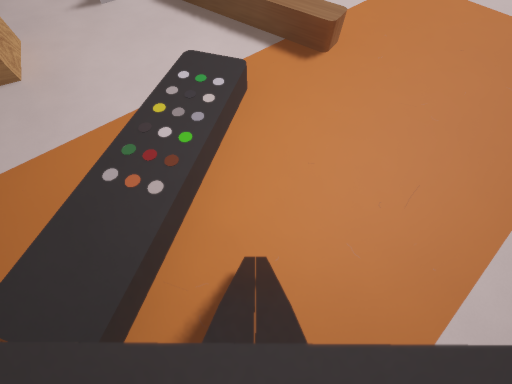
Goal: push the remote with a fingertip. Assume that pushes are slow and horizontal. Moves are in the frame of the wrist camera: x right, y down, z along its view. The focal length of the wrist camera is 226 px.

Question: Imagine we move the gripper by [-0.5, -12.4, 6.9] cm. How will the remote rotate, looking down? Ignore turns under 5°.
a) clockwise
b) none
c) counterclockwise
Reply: b

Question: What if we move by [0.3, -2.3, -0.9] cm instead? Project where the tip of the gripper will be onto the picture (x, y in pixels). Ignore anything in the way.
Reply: [261, 212]

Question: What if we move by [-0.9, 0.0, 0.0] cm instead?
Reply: [235, 261]

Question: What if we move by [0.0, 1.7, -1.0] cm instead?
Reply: [255, 313]

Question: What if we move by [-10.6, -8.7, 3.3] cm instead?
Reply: [75, 96]
